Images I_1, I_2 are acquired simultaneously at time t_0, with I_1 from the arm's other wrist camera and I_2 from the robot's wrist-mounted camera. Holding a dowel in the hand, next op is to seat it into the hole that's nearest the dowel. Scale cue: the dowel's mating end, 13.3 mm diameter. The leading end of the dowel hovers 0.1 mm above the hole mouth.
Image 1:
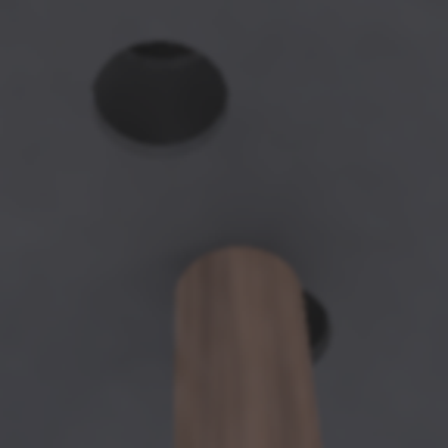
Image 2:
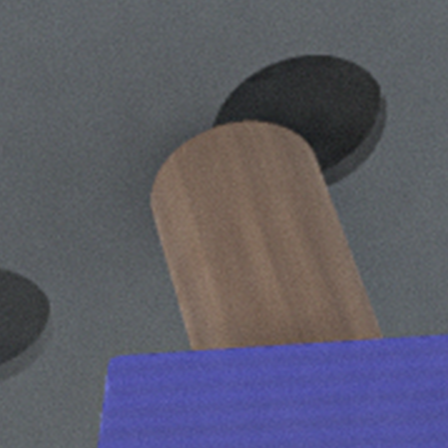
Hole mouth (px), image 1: [267, 332]
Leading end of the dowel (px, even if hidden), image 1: [238, 289]
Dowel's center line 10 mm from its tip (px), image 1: [243, 375]
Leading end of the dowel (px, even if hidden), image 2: [232, 180]
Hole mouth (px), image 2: [299, 128]
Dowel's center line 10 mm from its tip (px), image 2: [261, 267]
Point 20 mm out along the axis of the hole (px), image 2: [366, 308]
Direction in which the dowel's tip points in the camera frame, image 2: [-0.21, -0.73, 0.65]
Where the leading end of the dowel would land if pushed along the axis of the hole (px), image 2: [231, 179]
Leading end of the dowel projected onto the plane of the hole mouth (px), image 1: [238, 288]
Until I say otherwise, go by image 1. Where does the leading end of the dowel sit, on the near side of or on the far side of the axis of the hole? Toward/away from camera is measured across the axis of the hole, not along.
Near side
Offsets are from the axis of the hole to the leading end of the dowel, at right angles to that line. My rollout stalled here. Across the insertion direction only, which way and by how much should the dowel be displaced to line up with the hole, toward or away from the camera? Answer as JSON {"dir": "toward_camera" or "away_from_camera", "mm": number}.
{"dir": "away_from_camera", "mm": 6.1}
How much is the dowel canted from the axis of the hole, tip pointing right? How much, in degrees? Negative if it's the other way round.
0
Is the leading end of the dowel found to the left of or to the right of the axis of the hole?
Left
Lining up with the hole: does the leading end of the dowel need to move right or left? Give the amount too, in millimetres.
Right, 2.7 mm
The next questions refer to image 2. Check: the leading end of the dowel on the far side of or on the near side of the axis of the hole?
Far side
